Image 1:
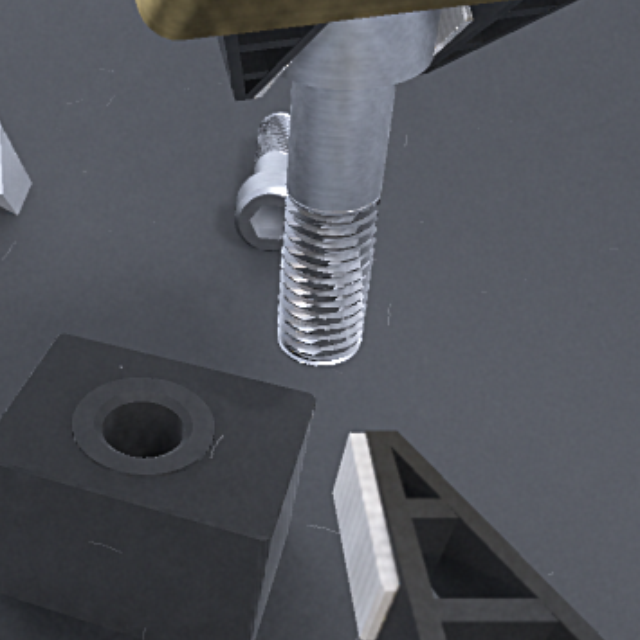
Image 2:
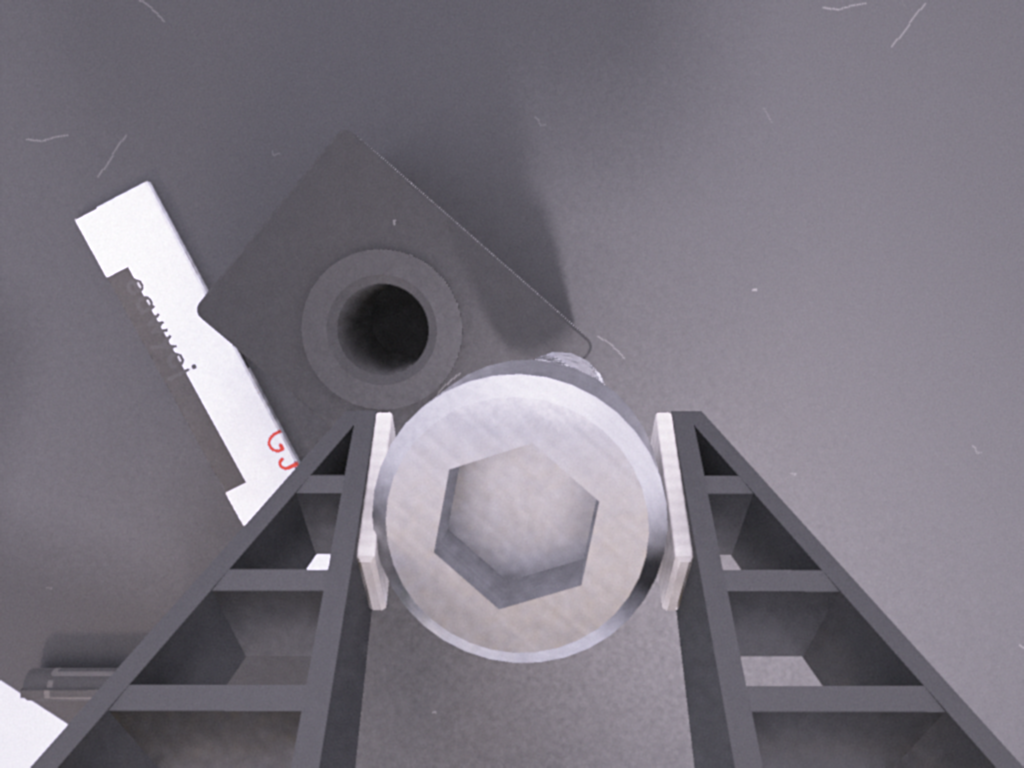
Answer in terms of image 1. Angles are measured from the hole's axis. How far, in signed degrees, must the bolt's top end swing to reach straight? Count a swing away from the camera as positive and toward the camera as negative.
+3°

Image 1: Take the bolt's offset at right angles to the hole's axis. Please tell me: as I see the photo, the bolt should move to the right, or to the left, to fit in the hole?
To the left

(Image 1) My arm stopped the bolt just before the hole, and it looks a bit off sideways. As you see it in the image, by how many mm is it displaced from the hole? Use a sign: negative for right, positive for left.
-39.9 mm

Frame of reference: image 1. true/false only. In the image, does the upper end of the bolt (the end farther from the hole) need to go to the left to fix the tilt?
false

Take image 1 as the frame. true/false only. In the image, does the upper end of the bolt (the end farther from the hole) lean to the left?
true

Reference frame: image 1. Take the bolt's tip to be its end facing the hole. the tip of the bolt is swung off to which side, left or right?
right

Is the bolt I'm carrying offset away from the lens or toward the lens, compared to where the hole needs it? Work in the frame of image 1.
It's offset away from the lens.

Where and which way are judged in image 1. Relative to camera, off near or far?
Far

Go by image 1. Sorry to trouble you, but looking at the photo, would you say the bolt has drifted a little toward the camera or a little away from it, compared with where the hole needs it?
away
